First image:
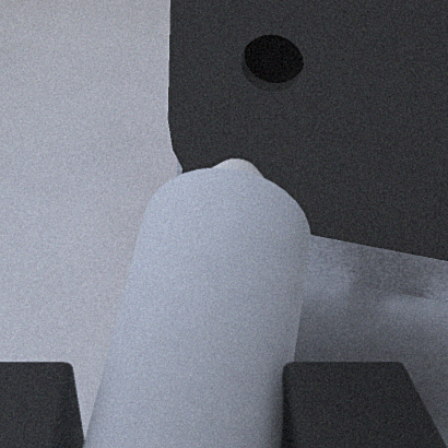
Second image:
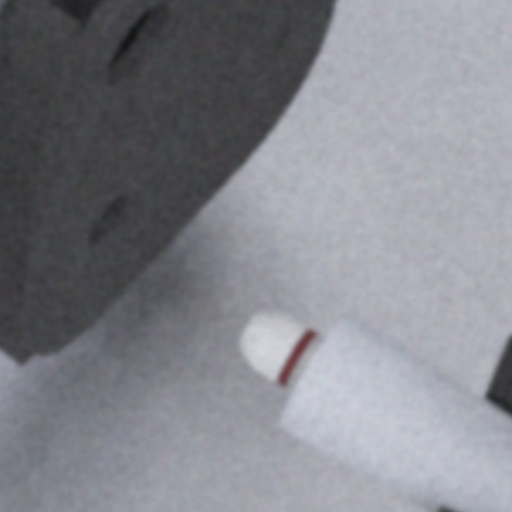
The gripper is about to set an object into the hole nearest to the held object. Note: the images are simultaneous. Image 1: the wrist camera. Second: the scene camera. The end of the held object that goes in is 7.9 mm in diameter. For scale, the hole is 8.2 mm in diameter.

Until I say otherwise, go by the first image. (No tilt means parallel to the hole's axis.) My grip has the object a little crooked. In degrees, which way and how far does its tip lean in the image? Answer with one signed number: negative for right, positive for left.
4°

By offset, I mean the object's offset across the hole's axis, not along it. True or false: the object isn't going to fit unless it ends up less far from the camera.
True

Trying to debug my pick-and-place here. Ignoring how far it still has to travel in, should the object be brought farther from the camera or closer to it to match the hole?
Closer

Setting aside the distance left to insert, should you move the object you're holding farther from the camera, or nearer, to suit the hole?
Nearer
